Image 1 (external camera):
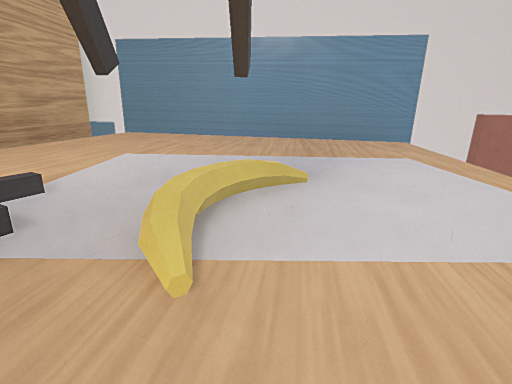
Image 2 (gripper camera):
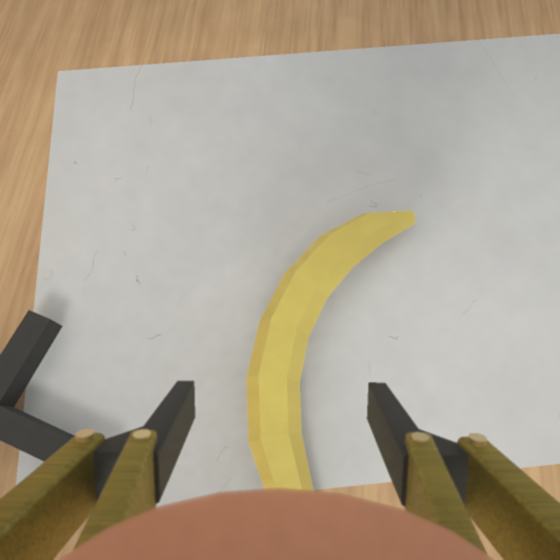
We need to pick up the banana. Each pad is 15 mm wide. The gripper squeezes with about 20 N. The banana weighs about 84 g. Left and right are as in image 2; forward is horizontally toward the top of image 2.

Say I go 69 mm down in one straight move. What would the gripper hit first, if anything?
Nothing
